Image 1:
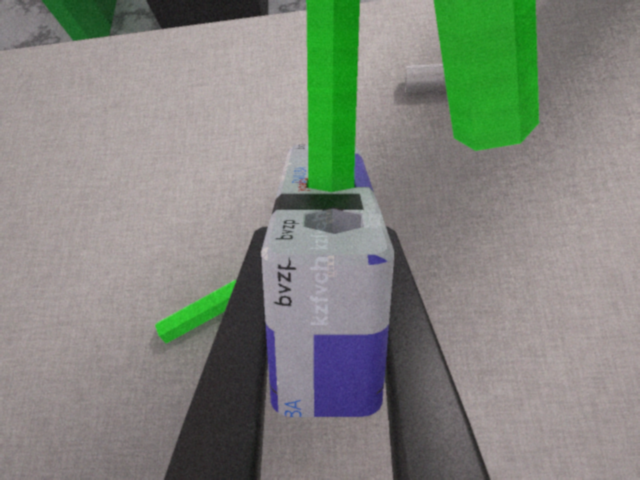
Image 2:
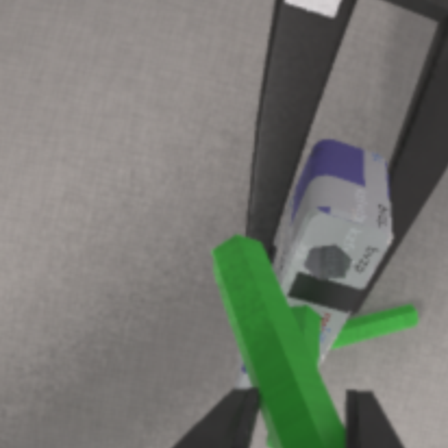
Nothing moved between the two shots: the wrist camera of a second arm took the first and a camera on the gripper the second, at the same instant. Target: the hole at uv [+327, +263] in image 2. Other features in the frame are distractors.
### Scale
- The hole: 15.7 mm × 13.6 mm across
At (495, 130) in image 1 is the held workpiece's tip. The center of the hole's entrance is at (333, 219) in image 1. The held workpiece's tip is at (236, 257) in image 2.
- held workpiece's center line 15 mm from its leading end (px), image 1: (487, 48)
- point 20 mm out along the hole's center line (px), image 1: (334, 132)
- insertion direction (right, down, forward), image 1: [0.00, 0.91, 0.42]
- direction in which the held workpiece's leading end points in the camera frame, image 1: [0.30, 0.77, 0.56]
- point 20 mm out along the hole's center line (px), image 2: (325, 309)
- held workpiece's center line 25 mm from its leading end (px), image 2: (260, 317)
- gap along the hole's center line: 23 mm
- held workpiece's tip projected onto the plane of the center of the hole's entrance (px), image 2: (247, 206)
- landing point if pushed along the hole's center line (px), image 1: (476, 242)
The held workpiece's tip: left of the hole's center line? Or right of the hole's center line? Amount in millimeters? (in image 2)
26 mm left
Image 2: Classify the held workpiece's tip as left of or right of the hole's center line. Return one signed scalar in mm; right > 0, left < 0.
-26
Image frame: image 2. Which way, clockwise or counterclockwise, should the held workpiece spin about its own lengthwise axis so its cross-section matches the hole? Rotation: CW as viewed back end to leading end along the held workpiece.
clockwise
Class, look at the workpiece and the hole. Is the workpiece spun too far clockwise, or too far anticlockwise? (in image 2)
anticlockwise
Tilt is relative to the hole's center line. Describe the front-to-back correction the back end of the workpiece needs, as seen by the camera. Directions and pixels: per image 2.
Leaning away from the camera
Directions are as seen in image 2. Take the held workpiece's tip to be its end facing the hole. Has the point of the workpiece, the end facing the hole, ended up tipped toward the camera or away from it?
Away from it
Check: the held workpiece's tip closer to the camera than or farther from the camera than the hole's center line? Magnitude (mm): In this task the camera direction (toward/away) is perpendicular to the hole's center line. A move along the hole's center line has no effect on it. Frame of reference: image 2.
19 mm closer
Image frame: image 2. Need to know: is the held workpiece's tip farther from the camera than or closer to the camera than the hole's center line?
closer
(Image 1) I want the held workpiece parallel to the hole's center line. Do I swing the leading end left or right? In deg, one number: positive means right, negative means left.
-15
